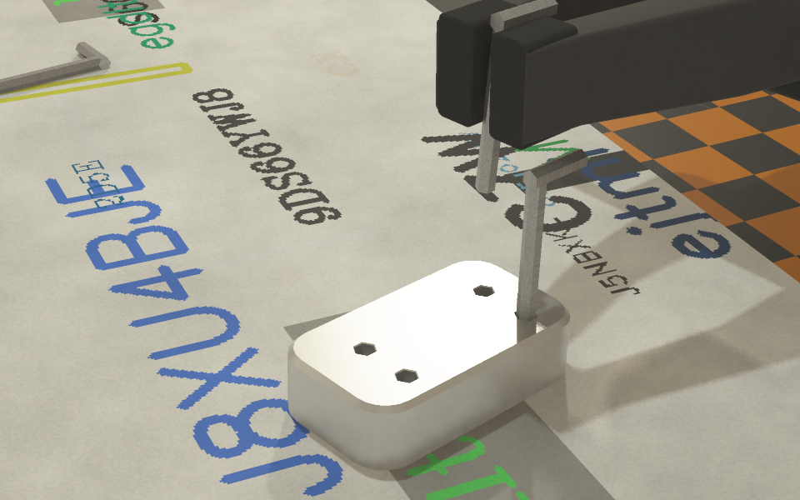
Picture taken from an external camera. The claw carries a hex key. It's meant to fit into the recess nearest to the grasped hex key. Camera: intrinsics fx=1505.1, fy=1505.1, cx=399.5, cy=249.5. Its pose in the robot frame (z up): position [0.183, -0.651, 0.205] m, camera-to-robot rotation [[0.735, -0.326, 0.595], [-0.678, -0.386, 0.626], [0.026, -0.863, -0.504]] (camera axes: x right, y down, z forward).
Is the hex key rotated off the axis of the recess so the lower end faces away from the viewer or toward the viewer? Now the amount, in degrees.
1.4° away
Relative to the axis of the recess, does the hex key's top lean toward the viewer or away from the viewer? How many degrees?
1.4° toward
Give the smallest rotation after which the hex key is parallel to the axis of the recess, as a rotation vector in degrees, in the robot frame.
[-3, -1, 0]
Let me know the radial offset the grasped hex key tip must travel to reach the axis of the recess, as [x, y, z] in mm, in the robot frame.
[1.7, -0.1, 0.0]
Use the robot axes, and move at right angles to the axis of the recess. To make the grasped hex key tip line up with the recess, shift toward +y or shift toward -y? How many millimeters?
0 mm
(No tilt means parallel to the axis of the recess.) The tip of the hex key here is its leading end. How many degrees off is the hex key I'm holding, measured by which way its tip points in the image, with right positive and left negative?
-2.8°
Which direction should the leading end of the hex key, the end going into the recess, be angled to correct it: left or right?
right
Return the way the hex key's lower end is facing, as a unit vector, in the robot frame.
[-0.02, 0.05, -1.00]
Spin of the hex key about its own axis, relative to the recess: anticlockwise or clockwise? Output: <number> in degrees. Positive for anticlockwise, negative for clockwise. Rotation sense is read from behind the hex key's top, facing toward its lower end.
0.0
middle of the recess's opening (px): [483, 290]
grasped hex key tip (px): [484, 189]
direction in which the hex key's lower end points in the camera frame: [-0.07, 0.85, 0.53]
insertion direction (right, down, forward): [-0.03, 0.86, 0.50]
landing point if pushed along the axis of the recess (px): [478, 293]
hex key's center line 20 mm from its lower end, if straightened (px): [489, 109]
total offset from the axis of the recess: 2 mm
